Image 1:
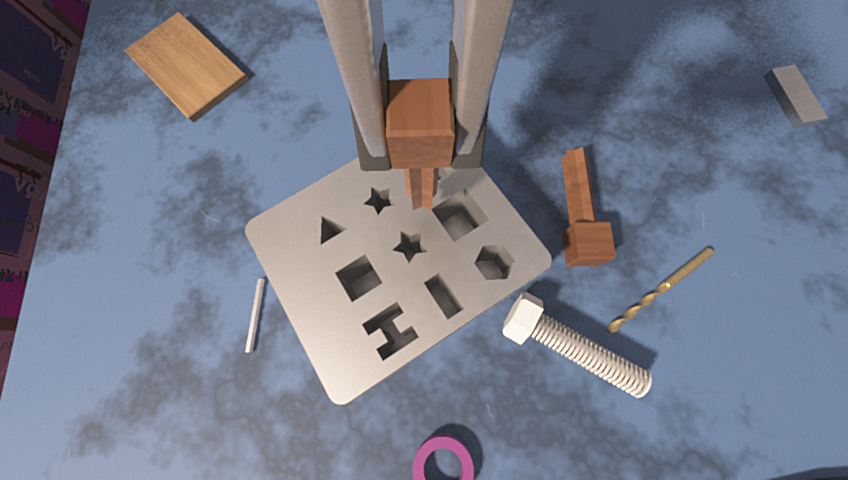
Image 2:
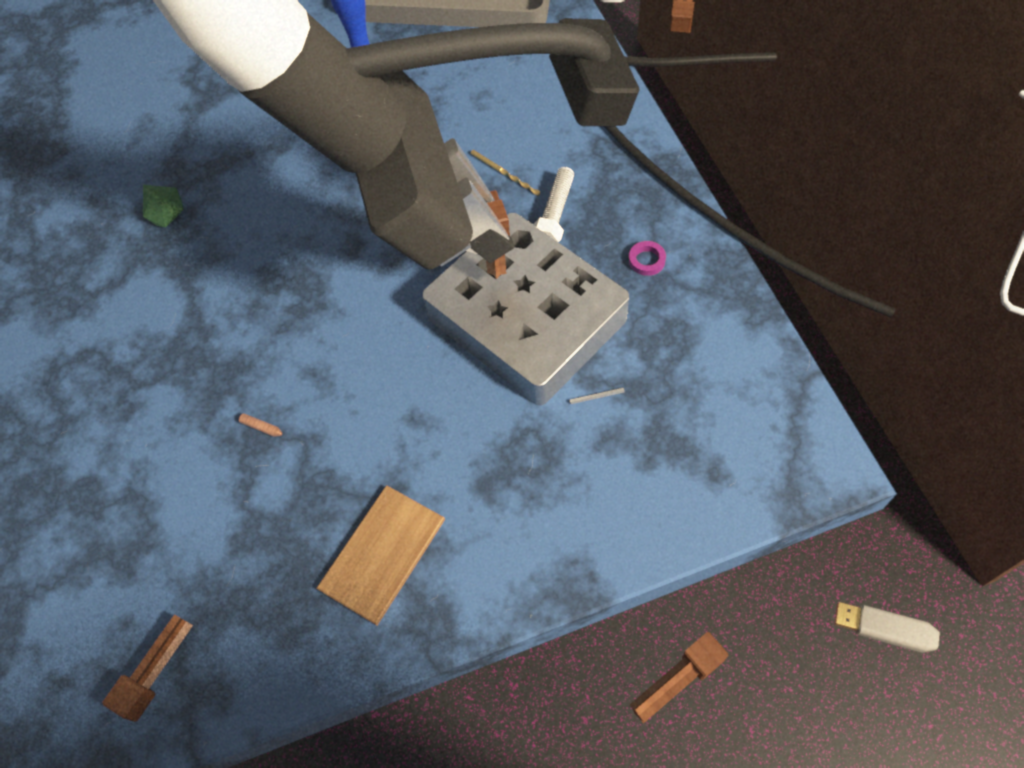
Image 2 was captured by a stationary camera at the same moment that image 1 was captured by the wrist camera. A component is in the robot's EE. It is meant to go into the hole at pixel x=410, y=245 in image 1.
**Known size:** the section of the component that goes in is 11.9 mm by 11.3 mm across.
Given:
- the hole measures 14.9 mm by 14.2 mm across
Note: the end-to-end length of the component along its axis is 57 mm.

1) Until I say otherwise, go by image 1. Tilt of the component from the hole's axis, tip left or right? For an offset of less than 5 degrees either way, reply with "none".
none
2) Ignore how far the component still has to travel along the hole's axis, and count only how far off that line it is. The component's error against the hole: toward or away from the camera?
Away
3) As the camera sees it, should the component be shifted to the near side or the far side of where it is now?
the near side
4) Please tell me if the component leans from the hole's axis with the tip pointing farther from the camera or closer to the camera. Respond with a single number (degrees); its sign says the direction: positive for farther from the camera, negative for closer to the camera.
+1.7
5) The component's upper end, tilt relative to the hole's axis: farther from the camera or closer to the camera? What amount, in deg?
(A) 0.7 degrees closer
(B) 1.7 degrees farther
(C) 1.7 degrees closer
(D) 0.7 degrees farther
C
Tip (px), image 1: (422, 198)
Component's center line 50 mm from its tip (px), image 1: (420, 121)
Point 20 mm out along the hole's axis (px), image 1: (405, 229)
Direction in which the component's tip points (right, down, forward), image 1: [0.02, 0.26, 0.96]
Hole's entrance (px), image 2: (523, 284)
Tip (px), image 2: (497, 271)
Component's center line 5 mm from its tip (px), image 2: (496, 266)
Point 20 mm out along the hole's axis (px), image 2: (522, 266)
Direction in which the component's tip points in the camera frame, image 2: [0.04, 0.49, 0.87]
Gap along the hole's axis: 13.5 mm
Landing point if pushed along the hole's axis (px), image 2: (498, 283)
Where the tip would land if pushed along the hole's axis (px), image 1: (423, 211)
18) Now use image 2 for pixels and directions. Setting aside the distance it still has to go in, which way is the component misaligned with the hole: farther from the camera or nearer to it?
Farther
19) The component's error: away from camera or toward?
Away from the camera.
